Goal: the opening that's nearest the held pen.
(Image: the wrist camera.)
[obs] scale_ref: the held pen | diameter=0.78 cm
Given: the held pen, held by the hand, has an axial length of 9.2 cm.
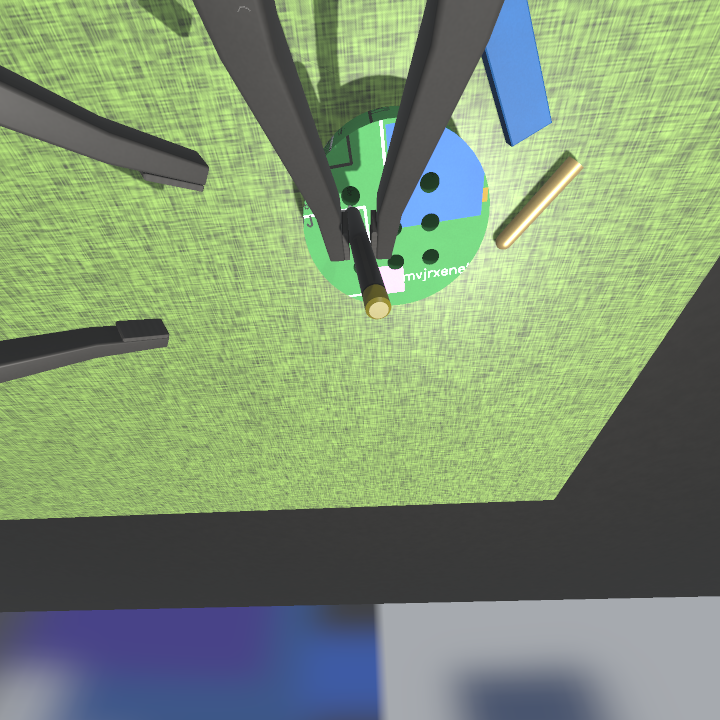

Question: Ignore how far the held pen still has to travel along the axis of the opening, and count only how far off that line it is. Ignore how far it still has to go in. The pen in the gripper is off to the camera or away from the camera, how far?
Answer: Away from the camera, 2 mm.
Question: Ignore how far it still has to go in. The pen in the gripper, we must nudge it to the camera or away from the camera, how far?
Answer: To the camera, 2 mm.
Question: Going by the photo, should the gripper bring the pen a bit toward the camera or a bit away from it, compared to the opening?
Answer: A bit toward the camera, 2 mm.
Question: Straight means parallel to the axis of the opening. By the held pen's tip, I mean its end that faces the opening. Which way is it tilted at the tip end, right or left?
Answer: left
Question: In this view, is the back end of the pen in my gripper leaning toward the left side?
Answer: No
